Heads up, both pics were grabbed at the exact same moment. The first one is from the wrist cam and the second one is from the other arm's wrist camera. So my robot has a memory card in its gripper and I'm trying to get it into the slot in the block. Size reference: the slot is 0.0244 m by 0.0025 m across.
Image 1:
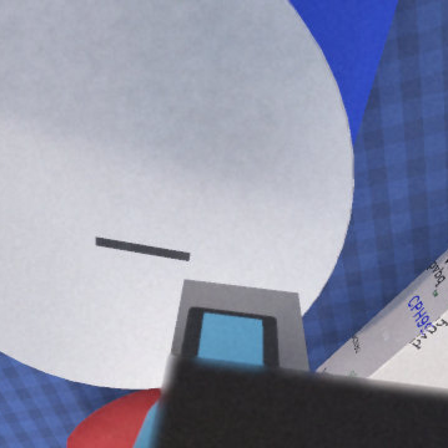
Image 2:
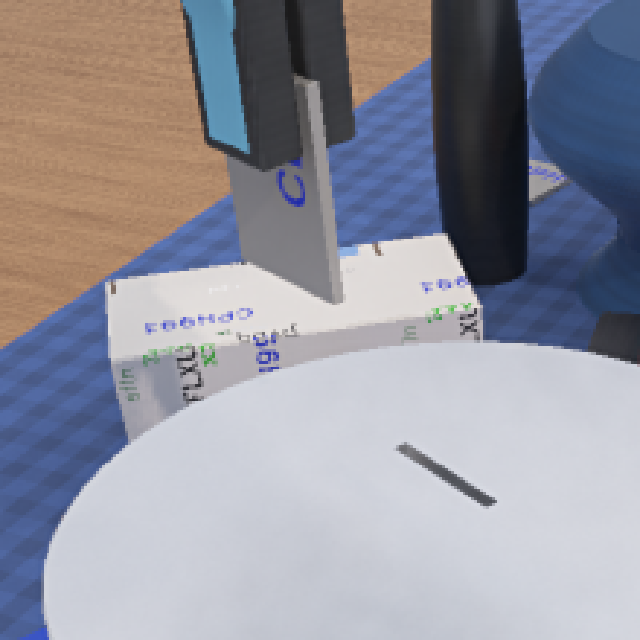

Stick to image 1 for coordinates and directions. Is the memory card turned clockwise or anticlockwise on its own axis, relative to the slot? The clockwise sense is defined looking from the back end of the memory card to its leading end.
anticlockwise
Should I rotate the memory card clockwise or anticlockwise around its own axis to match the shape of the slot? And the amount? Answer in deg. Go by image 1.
clockwise, 3°
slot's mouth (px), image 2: (444, 474)
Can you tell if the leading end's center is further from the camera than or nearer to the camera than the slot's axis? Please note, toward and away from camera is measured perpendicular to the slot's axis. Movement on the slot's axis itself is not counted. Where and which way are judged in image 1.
nearer
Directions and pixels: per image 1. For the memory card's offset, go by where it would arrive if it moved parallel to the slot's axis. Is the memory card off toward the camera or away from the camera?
toward the camera
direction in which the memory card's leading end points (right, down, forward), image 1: [0.05, -0.58, 0.82]
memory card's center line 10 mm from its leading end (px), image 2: (283, 217)
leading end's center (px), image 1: (240, 289)
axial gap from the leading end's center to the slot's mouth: 27.9 mm
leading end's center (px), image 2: (292, 280)
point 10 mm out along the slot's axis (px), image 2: (440, 419)
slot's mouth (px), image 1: (142, 249)
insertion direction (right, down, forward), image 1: [0.05, -0.58, 0.82]
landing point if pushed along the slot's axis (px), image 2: (315, 438)
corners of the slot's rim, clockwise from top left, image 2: (393, 448), (406, 442), (498, 502), (486, 508)
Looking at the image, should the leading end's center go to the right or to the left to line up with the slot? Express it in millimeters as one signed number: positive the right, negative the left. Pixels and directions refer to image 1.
-23.9
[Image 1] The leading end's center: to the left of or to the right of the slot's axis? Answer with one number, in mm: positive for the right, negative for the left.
+23.9
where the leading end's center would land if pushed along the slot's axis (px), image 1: (241, 233)
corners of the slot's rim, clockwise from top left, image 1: (95, 236), (190, 252), (189, 261), (95, 245)
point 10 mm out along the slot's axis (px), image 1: (136, 267)
